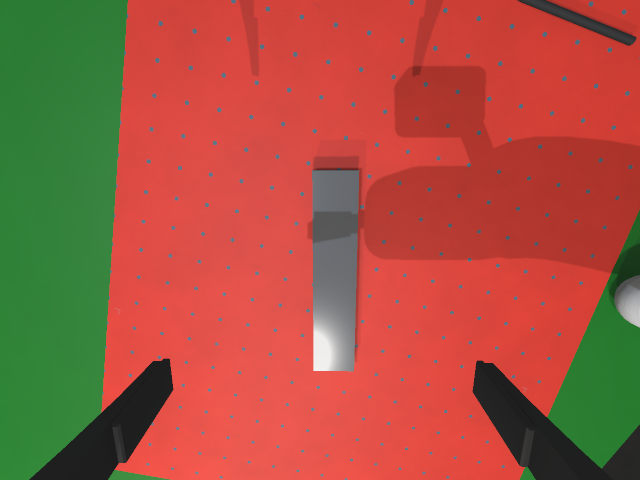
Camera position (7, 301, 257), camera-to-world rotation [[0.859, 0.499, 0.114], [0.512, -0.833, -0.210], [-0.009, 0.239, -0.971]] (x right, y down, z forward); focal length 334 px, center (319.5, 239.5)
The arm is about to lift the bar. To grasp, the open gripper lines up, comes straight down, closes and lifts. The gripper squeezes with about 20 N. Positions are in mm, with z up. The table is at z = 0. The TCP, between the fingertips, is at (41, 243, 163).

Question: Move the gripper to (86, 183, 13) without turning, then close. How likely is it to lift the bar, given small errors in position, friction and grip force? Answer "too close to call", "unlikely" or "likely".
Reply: too close to call
